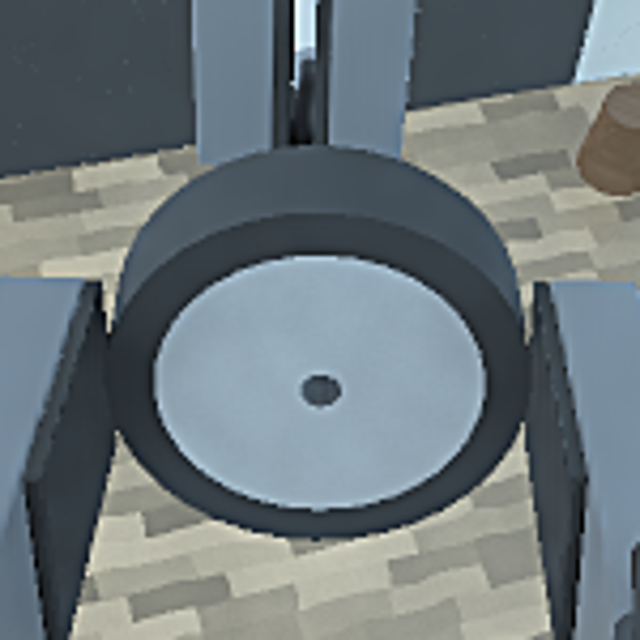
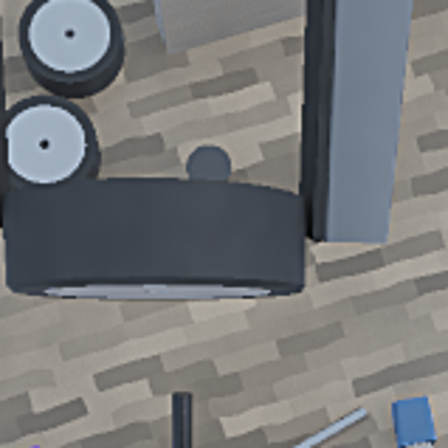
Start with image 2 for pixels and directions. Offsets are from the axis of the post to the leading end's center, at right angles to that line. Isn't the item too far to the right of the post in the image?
No
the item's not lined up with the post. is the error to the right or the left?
to the left
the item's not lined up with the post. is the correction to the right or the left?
to the right
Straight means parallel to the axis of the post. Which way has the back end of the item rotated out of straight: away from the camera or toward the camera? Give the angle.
Away from the camera, 9.0°
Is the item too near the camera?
No
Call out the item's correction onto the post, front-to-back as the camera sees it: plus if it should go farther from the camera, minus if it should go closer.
-3.0 mm
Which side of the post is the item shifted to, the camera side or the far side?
The far side, 3.0 mm.
